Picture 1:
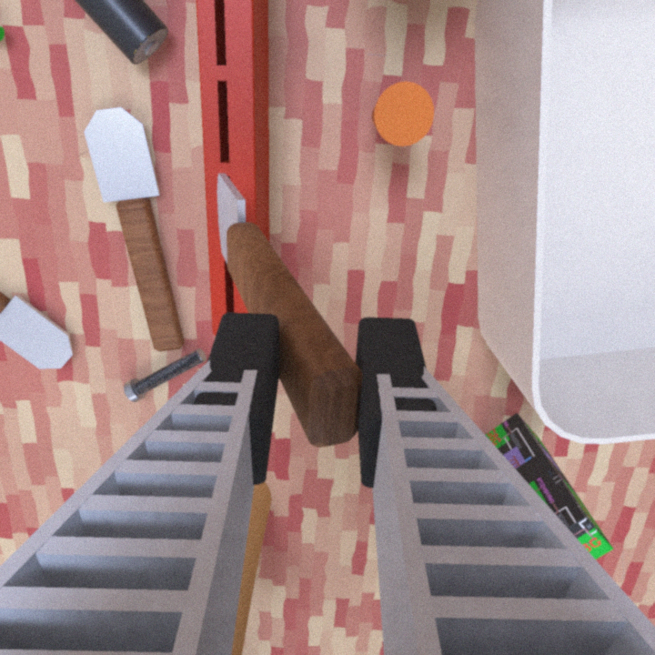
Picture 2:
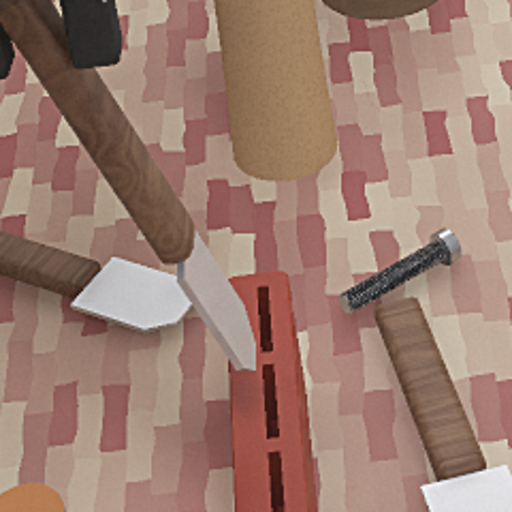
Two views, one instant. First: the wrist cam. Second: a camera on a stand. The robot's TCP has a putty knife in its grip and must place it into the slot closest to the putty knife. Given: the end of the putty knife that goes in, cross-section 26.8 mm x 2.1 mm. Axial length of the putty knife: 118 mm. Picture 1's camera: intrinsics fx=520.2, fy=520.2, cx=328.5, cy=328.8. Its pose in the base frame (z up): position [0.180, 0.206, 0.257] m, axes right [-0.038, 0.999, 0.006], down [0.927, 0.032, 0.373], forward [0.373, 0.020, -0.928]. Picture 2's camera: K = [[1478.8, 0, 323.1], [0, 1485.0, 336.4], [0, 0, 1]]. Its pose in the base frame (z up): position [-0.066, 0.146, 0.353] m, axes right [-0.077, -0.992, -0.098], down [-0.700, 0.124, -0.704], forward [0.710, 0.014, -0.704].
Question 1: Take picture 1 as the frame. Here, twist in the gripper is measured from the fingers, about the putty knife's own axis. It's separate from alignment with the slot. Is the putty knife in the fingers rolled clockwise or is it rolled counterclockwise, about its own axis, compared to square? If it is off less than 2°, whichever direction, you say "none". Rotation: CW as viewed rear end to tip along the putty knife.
none
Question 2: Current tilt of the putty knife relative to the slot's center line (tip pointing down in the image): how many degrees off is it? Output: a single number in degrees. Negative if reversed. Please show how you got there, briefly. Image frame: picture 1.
Tip at (219, 207)
50 mm back along its center line: (250, 260)
If it were straight, that would be at (182, 237)
The difference has a component of 26.1 px down in the image
At about 3.79 px/mm, that's 26.1 / 3.79 = 6.9 mm
Its rear end leans asin(6.9 / 50) = 8° that way, so its tip points up in the image
=> -8
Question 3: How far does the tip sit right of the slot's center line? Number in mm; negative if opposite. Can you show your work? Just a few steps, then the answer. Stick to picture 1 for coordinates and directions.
Tip at (219, 207), slot at (226, 213)
Gap along the axis ≈ 23.2 mm
Pushed straight in, it lands at (230, 197)
Its miss has a component of 5.1 px right
Scale that way ≈ 2.58 px/mm
Offset = 5.1 / 2.58 = 2.0 mm
=> 2.0
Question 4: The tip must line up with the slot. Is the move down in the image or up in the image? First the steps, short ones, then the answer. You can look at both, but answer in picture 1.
Tip at (219, 207), slot at (226, 213)
Gap along the axis ≈ 23.2 mm
Pushed straight in, it lands at (230, 197)
Its miss has a component of 15.5 px up in the image
Scale that way ≈ 2.63 px/mm
Offset = 15.5 / 2.63 = 5.9 mm
=> Down
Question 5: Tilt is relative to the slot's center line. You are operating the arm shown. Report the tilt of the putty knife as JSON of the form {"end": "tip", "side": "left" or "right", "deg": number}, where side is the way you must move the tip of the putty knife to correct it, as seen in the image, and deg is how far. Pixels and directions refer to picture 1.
{"end": "tip", "side": "right", "deg": 19}
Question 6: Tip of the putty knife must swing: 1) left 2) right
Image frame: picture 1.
2
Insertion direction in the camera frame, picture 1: [-0.01, -0.37, 0.93]
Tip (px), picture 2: (254, 358)
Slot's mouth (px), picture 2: (270, 400)
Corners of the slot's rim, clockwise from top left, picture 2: (261, 364), (274, 363), (279, 437), (266, 438)
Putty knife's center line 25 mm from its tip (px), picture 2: (209, 290)
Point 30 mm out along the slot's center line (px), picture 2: (256, 323)
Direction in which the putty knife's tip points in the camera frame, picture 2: [0.43, 0.70, 0.56]
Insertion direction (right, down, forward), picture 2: [0.10, 0.70, 0.70]
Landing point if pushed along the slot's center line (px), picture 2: (265, 416)
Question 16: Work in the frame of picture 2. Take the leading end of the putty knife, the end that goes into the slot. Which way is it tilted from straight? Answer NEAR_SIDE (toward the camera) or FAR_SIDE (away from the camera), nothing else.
NEAR_SIDE
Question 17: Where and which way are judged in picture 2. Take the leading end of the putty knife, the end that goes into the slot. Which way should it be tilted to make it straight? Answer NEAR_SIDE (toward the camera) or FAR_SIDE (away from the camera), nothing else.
FAR_SIDE
